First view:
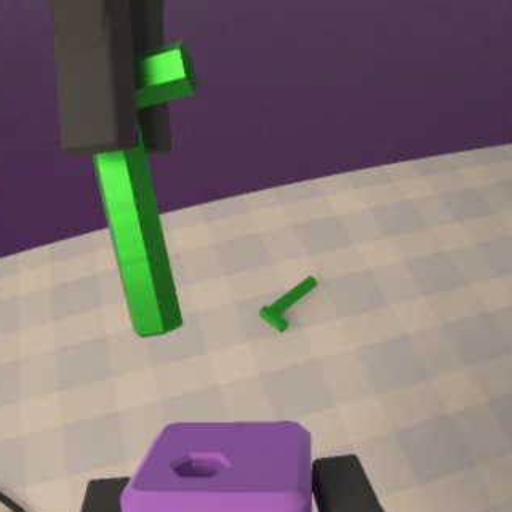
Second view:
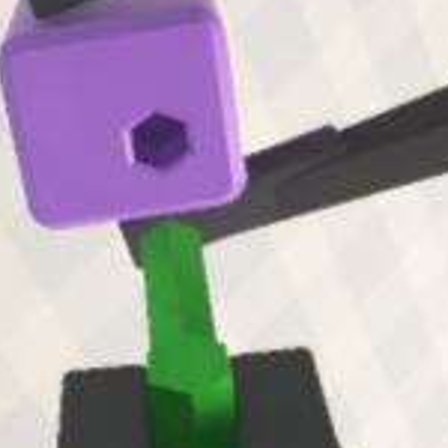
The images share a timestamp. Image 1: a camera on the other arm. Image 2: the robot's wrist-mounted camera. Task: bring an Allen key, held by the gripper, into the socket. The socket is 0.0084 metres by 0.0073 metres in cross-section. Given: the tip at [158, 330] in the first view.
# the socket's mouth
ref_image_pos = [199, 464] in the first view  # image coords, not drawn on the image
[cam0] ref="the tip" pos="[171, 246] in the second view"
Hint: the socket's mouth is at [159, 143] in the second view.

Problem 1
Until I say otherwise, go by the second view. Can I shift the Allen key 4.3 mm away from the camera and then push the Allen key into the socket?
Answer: Not yet. That move goes the wrong way. Tilt the Allen key's back end 8 deg towards the camera, pivoting on its tip. Turn it 4 deg counterclockwise, as seen from its back end. Move the Allen key 4.3 mm towards the camera. Then slide it straight in.
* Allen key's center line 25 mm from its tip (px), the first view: [119, 159]
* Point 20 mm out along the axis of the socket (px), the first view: [188, 338]
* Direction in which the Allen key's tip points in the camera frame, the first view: [0.21, 0.95, 0.25]
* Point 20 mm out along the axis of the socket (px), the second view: [164, 207]
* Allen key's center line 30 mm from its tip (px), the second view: [193, 427]
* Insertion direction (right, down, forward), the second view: [-0.05, -0.37, 0.93]
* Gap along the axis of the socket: 21.3 mm
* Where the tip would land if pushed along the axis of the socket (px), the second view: [164, 173]
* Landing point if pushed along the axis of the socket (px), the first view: [172, 464]
